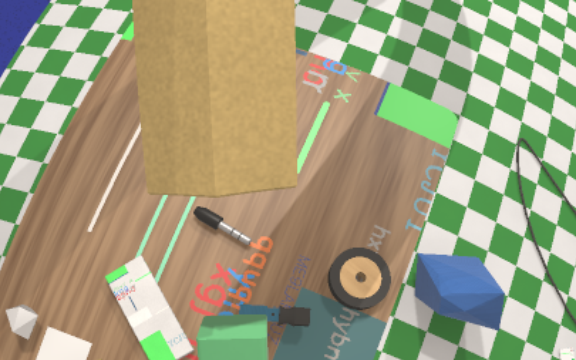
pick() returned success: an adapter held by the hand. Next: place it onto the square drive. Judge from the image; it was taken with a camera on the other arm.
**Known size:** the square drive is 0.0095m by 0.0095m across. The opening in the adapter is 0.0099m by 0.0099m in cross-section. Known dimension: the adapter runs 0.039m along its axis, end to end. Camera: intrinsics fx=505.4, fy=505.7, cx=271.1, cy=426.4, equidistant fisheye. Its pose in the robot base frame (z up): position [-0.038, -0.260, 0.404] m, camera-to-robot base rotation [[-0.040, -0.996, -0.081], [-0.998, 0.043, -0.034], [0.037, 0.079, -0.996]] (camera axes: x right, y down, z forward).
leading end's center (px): [225, 182]
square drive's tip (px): [233, 326]
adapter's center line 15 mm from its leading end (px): [220, 69]
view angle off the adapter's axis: 80°
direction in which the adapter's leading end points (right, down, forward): [0.02, 0.79, 0.61]
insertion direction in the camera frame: [0.02, 0.84, 0.54]
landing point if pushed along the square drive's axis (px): [232, 326]
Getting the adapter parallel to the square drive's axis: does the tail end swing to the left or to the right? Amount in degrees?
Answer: 1° right
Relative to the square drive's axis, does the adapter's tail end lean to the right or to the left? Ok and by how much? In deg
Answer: 1° left
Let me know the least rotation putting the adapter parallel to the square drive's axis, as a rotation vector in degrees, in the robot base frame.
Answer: [0, 5, 0]
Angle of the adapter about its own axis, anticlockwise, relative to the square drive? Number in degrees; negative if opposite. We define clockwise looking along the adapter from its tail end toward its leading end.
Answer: -1
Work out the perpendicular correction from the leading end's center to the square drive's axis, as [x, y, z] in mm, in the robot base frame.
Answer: [0.0, -0.1, 0.0]
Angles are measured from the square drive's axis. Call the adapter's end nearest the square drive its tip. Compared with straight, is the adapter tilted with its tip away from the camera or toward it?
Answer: It's tilted with its tip away from the camera.
